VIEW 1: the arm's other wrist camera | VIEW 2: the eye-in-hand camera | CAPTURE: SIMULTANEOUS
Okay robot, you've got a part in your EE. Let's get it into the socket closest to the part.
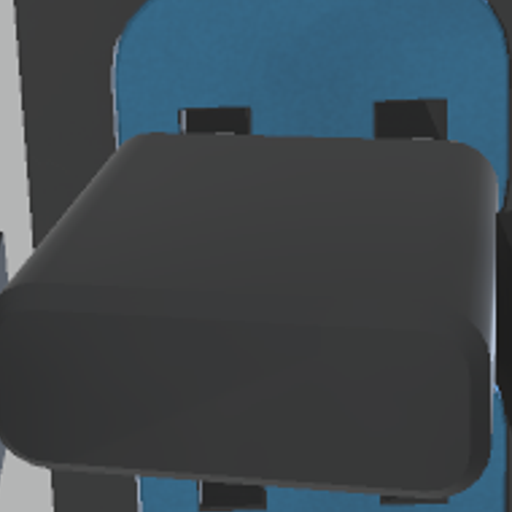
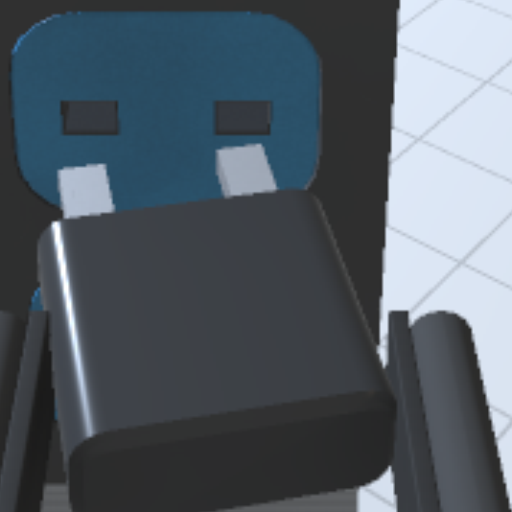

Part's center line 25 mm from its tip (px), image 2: (193, 291)
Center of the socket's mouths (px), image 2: (166, 117)
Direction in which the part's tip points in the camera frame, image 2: [-0.20, -0.47, 0.86]
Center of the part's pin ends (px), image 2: (160, 165)
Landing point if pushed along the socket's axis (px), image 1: (316, 121)
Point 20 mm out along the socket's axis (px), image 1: (325, 196)
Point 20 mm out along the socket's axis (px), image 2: (160, 206)
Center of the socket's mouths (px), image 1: (312, 128)

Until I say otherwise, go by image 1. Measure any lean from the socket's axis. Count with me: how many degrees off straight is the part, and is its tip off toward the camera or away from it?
3.5 degrees, away from the camera.
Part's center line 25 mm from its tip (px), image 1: (286, 245)

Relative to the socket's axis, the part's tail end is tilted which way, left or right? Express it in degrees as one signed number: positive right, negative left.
-11.2

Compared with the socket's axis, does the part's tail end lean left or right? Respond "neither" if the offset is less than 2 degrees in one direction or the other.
Left
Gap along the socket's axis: 0.010 m
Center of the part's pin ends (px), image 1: (322, 152)

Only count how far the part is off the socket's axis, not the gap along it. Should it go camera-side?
No.

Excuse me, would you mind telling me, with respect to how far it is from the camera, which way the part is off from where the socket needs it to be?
Too near the camera
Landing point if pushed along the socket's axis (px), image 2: (163, 122)

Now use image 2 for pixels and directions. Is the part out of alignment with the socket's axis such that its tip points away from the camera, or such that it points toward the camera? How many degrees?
0.8 degrees toward
